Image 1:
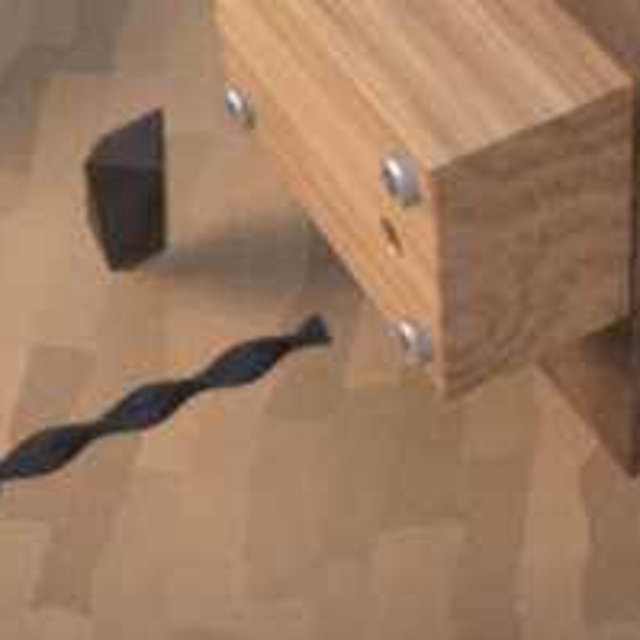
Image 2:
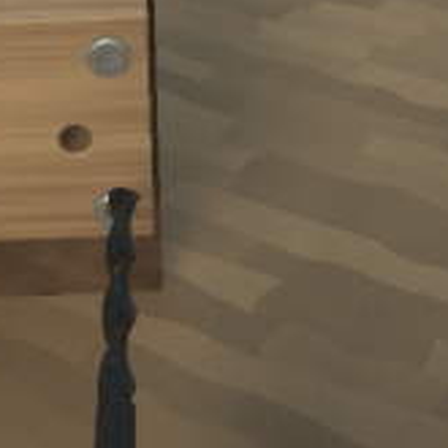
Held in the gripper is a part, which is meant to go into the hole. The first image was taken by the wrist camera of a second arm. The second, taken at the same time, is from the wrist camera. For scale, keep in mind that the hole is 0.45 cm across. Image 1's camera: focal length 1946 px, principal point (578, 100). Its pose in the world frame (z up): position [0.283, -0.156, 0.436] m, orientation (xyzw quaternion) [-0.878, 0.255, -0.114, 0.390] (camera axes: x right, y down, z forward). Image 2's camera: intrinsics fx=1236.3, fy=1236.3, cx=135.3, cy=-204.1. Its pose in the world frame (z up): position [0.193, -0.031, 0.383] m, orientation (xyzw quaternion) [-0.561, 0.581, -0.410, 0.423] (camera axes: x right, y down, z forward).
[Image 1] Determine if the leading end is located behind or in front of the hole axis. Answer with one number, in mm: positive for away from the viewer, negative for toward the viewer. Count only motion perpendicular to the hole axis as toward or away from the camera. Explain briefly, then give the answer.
Image 1: leading end at (324, 328), hole at (391, 240)
Image 2: leading end at (124, 194), hole at (75, 141)
Let g be the gap along the axis, d the offset away from image 1's camera, and s the offset downward in image 1
s ≈ 5.6 mm
In image 1 it looks 10.0 mm out along the axis: 0.96 g + 0.29 d = 10.0
In image 2 it looks 6.8 mm across the axis (right is positive): -0.57 d + 0.82 s = 6.8
Solving: g = 11.6 mm, d = -3.9 mm
So: -3.9
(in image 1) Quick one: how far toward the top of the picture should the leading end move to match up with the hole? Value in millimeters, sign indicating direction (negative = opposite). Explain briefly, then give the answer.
Leading end at (324, 328), hole at (391, 240)
Gap along the axis ≈ 11.6 mm
Pushed straight in, it lands at (422, 283)
Its miss has a component of 52.3 px toward the bottom of the picture
Scale that way ≈ 9.37 px/mm
Offset = 52.3 / 9.37 = 5.6 mm
So: 5.6
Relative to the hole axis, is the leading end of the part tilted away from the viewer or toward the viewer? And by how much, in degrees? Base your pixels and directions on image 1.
Toward, 2°
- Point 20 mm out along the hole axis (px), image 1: (222, 314)
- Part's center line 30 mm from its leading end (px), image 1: (47, 451)
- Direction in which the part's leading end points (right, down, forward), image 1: [0.86, -0.36, 0.36]
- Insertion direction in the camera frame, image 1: [0.84, -0.36, 0.40]
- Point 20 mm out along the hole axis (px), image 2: (70, 232)
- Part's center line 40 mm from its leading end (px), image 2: (114, 444)
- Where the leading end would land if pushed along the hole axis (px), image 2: (124, 143)
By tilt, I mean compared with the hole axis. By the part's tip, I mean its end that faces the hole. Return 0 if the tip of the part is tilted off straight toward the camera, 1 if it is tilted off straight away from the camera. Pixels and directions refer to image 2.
0
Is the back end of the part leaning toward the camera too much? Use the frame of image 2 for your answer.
No
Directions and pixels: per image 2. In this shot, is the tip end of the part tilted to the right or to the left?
It's tilted to the right.
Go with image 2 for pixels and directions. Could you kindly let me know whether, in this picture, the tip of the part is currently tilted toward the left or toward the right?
The tip is tilted toward the right.
